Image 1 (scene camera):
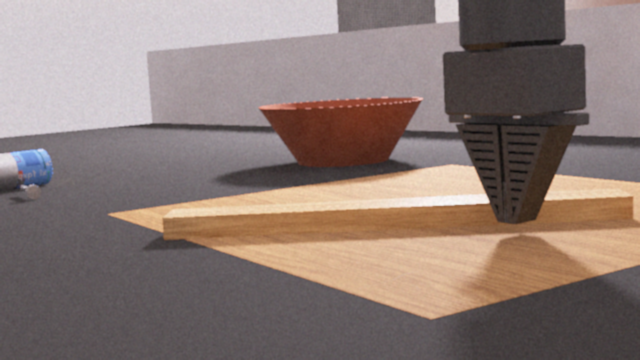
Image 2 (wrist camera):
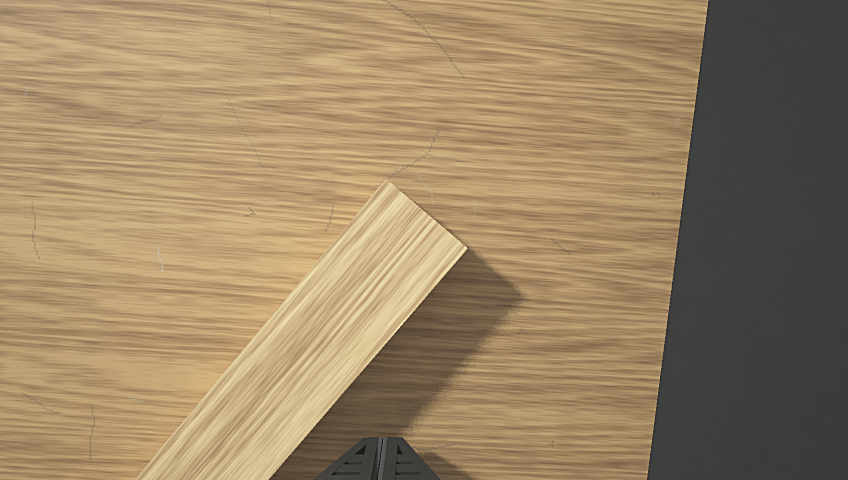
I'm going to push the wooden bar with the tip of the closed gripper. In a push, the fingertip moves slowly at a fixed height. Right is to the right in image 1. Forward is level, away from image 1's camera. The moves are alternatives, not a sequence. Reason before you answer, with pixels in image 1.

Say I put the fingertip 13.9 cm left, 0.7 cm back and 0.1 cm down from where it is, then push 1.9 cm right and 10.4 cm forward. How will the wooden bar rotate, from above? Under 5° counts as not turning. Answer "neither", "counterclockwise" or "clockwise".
Center of mass: (393, 213)
Path: (260, 240) to (300, 207)
Looking along the push, its line passes 6.5 cm left of the center of mass.
Pushing on the left turns it clockwise.
Answer: clockwise

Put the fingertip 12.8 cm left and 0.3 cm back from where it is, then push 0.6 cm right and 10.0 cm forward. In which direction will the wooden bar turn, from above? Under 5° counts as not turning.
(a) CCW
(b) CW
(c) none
Center of mass: (393, 213)
Path: (280, 235) to (295, 205)
Looking along the push, its line passes 6.3 cm left of the center of mass.
Pushing on the left turns it clockwise.
Answer: b

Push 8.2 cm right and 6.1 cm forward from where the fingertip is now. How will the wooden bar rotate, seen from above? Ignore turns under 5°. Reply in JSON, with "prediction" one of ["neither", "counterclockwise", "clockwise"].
Center of mass: (393, 213)
Path: (516, 221) to (628, 196)
Looking along the push, its line passes 7.3 cm right of the center of mass.
Pushing on the right turns it counterclockwise.
Answer: {"prediction": "counterclockwise"}

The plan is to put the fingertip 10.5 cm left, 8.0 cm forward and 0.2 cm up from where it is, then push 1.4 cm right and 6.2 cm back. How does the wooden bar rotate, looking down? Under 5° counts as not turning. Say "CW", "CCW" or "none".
Center of mass: (393, 213)
Path: (322, 205) to (347, 221)
Looking along the push, its line passes 3.3 cm right of the center of mass.
Pushing on the right turns it counterclockwise.
Answer: CCW

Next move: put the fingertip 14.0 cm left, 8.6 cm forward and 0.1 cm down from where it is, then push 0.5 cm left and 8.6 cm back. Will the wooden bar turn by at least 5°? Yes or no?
Center of mass: (393, 213)
Path: (267, 211) to (249, 238)
Looking along the push, its line passes 7.9 cm right of the center of mass.
Pushing on the right turns it counterclockwise.
Answer: Yes

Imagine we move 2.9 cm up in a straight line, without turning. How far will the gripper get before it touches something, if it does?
Path of the gripper's tip: (516, 221) to (515, 168)
Height above the table: 0.7 cm to 3.6 cm
Nothing is in the way.
Answer: All the way

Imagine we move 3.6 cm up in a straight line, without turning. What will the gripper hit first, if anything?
Path of the gripper's tip: (516, 221) to (515, 155)
Height above the table: 0.7 cm to 4.2 cm
Nothing is in the way.
Answer: Nothing

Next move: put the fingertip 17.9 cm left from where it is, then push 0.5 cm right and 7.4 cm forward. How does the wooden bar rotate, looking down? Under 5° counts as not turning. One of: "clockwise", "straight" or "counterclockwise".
Center of mass: (393, 213)
Path: (187, 239) to (213, 215)
Looking along the push, its line passes 11.2 cm left of the center of mass.
Pushing on the left turns it clockwise.
Answer: clockwise
